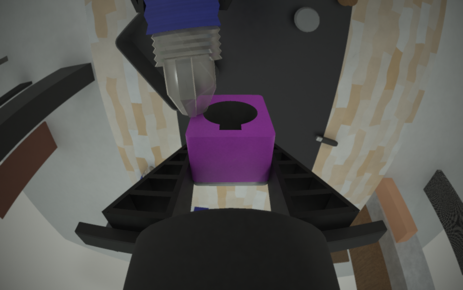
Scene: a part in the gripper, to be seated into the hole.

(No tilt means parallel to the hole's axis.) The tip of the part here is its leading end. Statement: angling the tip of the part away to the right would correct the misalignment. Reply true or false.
false

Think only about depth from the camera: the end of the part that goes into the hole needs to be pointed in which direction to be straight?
Away from the camera

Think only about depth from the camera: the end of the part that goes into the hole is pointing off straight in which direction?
Toward the camera
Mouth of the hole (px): (230, 111)
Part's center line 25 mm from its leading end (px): (188, 61)
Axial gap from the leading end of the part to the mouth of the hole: 0.8 mm
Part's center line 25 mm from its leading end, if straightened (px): (190, 62)
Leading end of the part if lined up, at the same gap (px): (230, 110)
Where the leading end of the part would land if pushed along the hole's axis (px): (194, 111)
